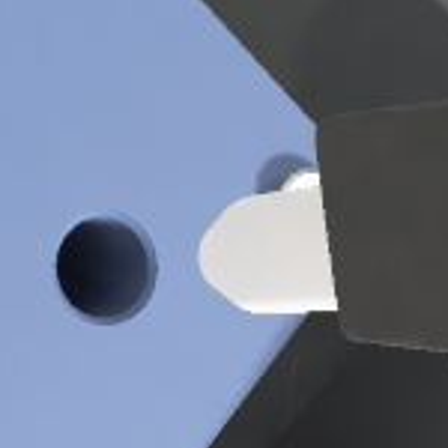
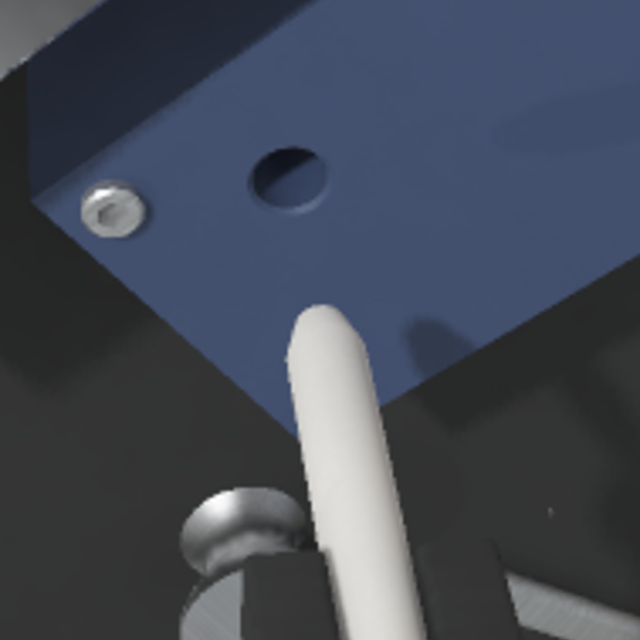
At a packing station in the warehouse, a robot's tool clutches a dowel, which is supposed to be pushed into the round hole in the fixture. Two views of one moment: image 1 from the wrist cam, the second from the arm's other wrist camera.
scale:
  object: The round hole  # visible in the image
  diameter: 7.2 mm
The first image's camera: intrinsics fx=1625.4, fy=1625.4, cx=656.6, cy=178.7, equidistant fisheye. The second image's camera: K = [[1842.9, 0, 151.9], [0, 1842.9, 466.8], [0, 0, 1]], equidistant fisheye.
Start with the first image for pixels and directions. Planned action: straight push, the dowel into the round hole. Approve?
Yes. It's lined up and straight, so slide it straight in.
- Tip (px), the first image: (230, 257)
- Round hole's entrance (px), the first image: (105, 267)
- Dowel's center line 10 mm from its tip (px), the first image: (310, 249)
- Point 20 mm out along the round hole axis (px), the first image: (227, 254)
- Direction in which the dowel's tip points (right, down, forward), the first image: [-0.66, 0.08, 0.75]
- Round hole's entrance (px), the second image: (290, 181)
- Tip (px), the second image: (320, 324)
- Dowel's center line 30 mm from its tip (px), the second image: (371, 590)
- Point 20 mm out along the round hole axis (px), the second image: (318, 321)
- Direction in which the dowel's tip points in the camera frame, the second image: [-0.07, -0.72, 0.69]
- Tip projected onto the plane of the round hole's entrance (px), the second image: (291, 180)
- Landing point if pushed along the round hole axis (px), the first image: (104, 269)
